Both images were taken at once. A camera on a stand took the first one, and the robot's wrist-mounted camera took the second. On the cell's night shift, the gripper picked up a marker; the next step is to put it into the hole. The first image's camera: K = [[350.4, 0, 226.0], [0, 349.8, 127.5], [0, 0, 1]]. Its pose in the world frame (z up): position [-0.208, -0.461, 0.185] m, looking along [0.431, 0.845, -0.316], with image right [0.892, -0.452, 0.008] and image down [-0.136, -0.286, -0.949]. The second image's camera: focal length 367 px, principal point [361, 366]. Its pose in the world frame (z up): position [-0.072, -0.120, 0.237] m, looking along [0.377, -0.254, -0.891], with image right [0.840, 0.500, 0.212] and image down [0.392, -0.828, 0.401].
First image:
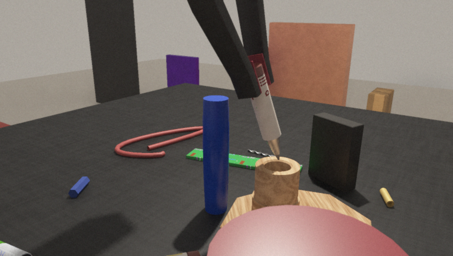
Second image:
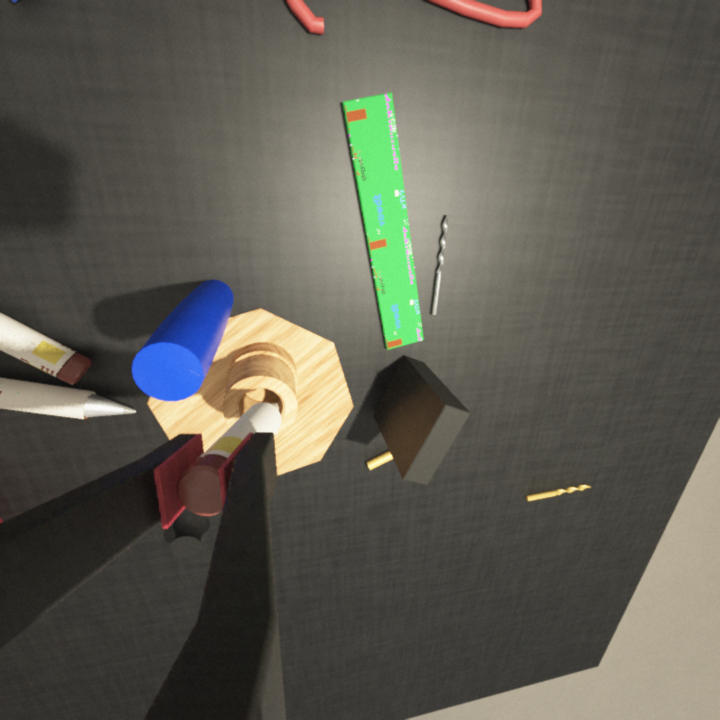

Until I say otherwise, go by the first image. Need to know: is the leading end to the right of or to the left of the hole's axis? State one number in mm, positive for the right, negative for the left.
0.7

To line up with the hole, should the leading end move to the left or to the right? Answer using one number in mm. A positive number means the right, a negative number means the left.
-0.7

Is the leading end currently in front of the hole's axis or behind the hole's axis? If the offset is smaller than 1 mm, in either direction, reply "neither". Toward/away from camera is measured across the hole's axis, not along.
Behind

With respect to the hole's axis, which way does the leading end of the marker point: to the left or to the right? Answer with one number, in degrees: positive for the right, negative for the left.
17

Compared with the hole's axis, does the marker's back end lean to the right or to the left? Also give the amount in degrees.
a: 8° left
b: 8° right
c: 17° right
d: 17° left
d

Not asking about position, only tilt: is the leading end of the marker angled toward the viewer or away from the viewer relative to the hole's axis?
Away

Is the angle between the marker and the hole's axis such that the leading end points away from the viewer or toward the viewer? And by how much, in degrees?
7° away
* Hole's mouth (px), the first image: [277, 165]
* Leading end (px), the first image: [278, 159]
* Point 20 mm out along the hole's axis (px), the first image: [278, 144]
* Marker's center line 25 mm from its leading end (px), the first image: [271, 136]
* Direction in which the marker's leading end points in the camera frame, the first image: [0.30, 0.88, 0.37]
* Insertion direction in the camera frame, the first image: [-0.01, 0.95, 0.32]
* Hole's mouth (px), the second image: [260, 408]
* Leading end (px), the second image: [276, 403]
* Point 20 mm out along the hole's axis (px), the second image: [259, 428]
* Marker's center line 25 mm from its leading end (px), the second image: [263, 418]
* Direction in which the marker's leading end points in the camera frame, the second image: [0.02, -0.20, 0.98]
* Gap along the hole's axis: 1.6 mm
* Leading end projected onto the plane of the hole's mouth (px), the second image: [276, 402]
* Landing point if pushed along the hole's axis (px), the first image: [278, 161]

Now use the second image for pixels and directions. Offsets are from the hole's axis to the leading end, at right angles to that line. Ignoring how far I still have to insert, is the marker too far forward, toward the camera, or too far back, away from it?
It's too far forward.

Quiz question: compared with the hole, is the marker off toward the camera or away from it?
Toward it

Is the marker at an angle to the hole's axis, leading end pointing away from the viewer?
Yes

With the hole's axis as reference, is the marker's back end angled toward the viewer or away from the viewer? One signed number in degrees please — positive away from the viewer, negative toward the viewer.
-12
